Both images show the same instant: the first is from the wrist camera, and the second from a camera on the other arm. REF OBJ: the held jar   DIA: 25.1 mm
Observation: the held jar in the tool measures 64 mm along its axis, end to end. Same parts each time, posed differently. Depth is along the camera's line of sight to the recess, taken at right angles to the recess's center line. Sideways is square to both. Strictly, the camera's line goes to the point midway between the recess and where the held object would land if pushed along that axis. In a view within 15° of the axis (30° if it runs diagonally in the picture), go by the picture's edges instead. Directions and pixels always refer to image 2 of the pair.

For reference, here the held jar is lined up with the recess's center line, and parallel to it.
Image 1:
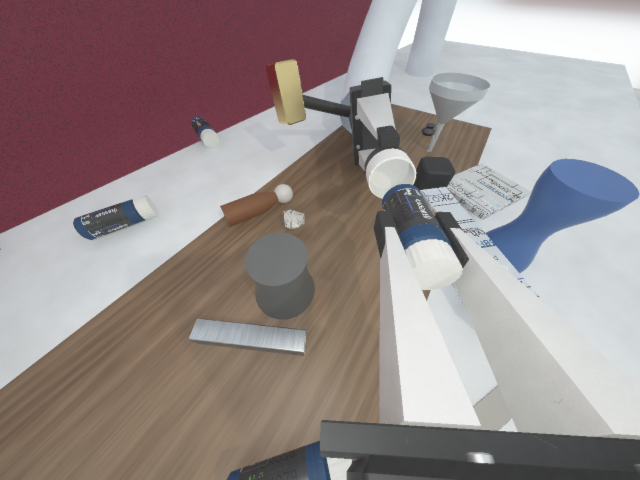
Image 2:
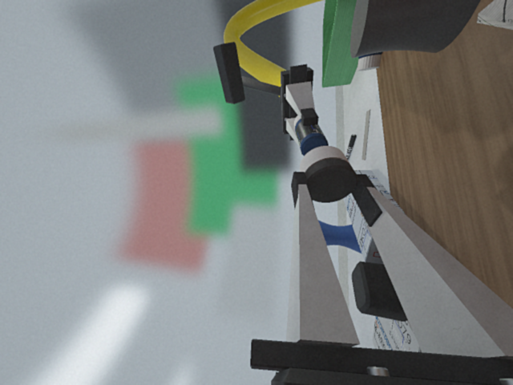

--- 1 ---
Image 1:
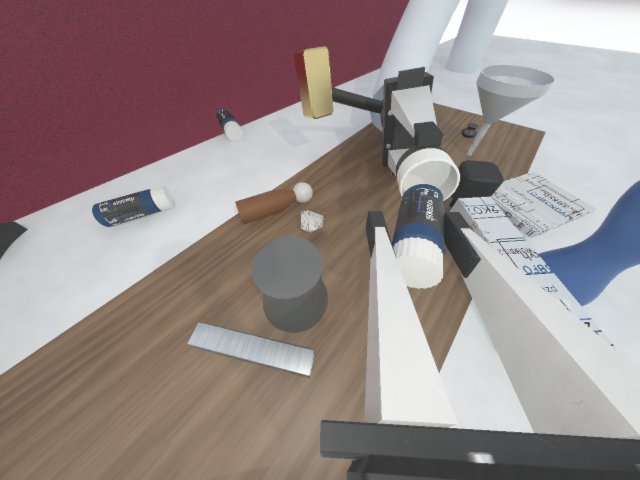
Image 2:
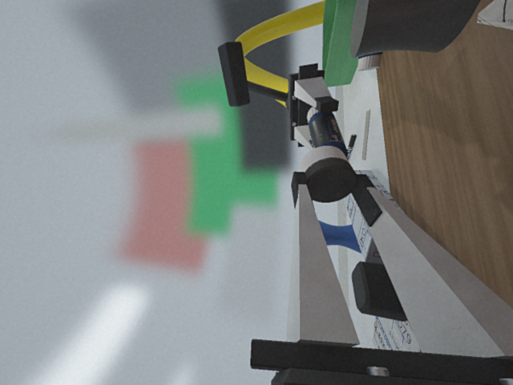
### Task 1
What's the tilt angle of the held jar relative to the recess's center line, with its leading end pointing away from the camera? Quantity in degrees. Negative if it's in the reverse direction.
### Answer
11
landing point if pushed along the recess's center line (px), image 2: (333, 161)
